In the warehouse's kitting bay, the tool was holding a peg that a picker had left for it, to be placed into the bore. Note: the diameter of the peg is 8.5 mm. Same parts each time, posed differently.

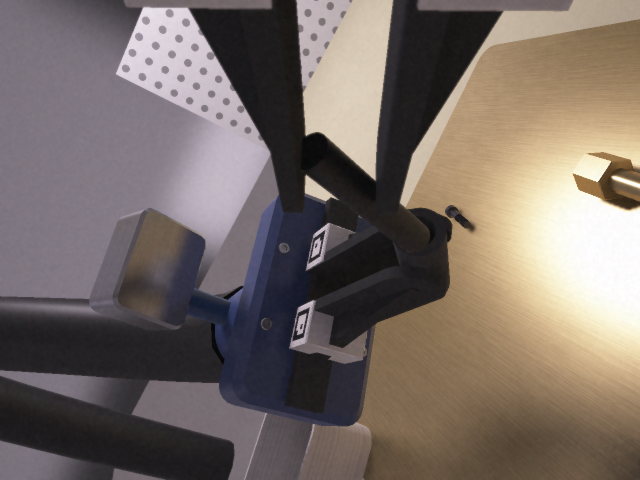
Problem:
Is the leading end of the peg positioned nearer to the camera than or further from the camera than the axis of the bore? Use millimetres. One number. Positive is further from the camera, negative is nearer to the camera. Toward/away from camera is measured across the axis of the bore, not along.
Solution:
-6.8

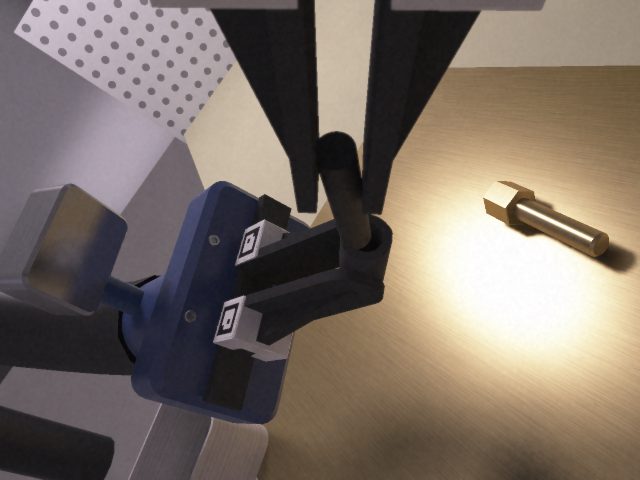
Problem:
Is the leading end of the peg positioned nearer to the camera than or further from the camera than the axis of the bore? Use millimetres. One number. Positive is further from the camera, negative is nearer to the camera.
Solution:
-4.9

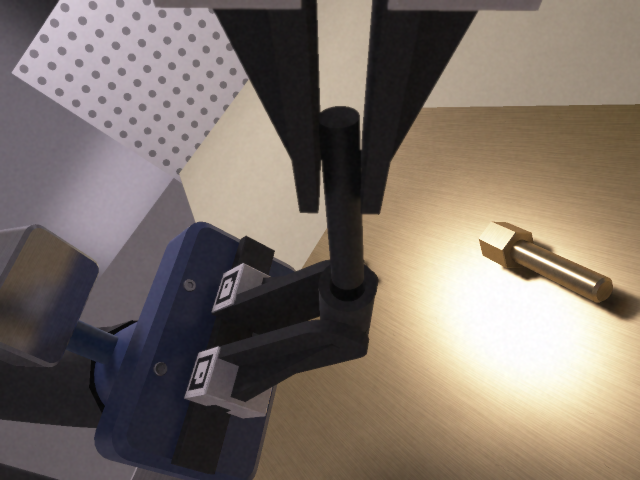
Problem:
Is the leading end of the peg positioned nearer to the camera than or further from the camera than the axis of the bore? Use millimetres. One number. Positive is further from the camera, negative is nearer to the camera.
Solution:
0.4

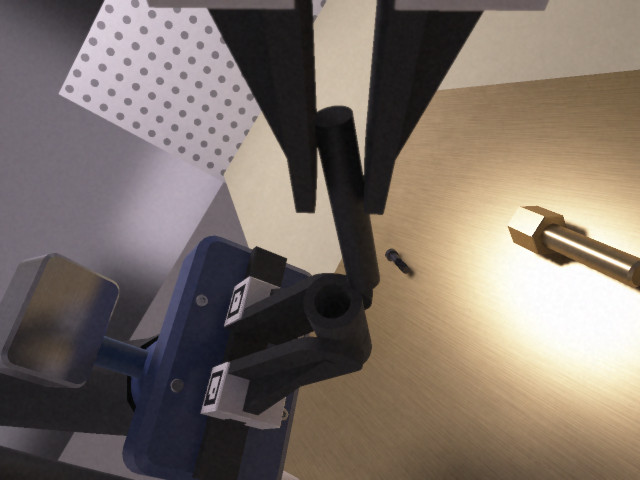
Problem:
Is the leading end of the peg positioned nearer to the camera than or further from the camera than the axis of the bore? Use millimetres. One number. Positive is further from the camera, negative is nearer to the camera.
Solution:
2.3

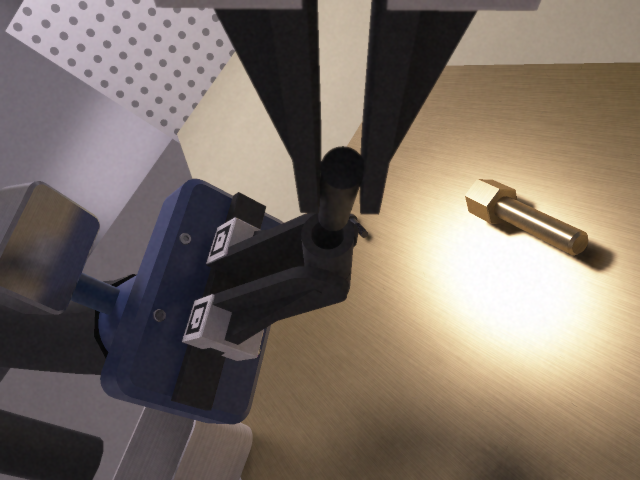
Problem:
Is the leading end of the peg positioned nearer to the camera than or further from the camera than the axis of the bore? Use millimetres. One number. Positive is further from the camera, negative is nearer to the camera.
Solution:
1.4

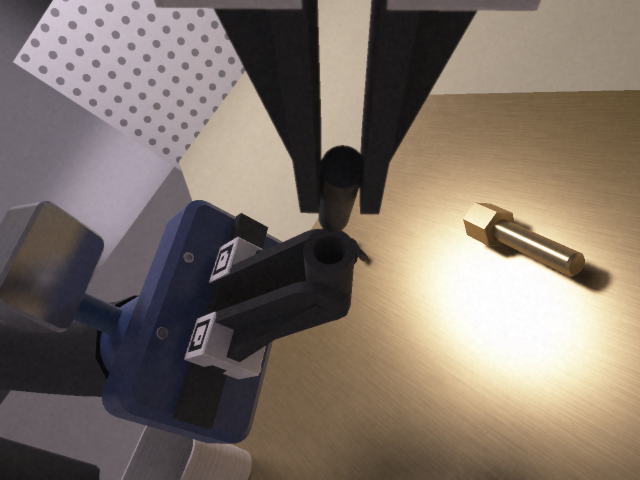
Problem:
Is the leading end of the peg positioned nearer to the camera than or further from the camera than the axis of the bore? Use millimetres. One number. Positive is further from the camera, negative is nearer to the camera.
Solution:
2.6

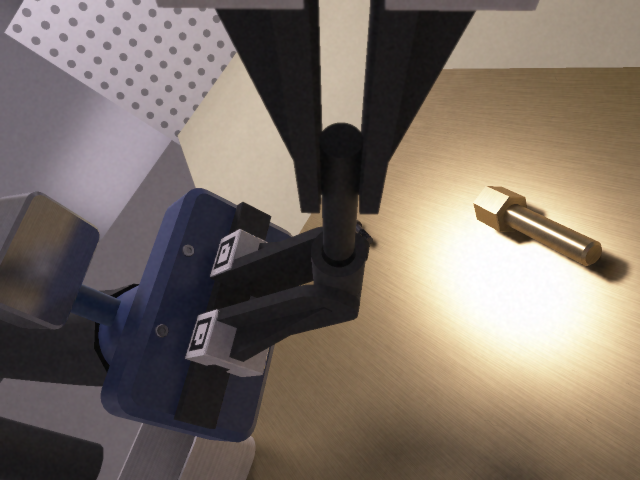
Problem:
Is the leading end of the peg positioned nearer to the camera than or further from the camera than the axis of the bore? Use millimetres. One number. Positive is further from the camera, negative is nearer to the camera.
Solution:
0.0

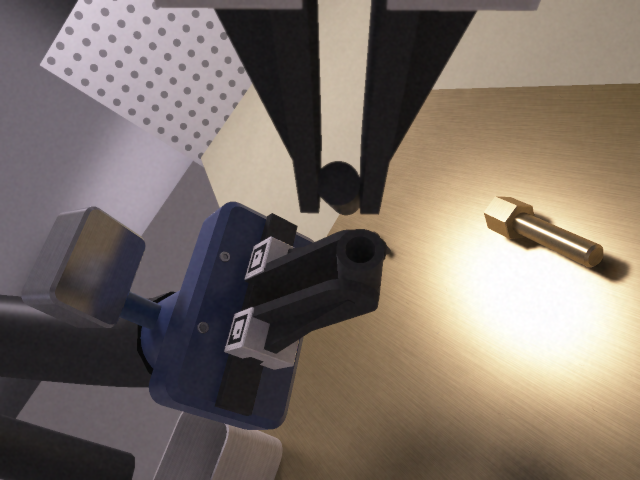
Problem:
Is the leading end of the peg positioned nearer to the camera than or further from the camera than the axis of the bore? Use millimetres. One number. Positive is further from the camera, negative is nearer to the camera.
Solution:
1.1
